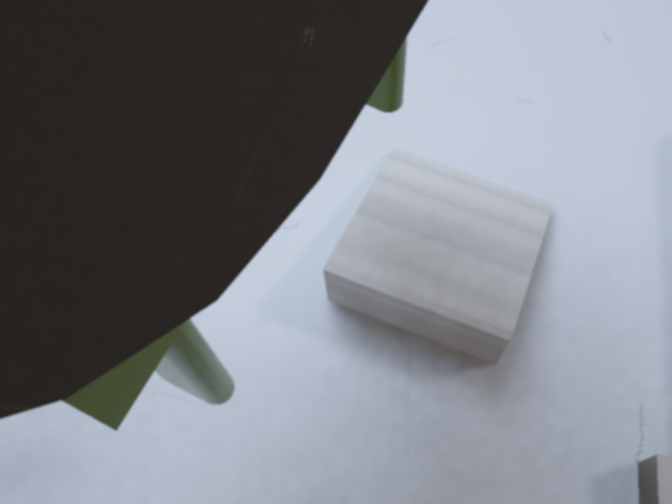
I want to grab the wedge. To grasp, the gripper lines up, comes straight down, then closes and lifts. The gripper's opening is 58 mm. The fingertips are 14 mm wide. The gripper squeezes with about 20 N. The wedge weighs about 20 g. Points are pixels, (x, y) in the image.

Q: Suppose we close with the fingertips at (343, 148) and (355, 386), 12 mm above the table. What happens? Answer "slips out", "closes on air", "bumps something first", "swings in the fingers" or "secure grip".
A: slips out
